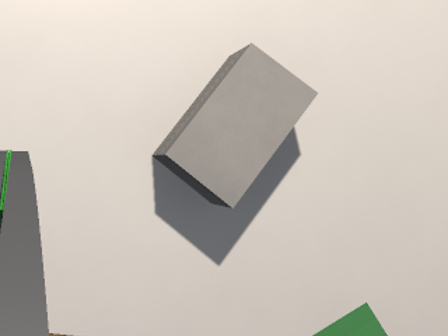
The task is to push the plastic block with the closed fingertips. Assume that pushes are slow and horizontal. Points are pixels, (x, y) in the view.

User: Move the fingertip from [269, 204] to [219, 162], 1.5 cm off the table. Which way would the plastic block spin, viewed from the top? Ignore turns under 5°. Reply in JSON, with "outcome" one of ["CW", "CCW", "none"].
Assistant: {"outcome": "CW"}
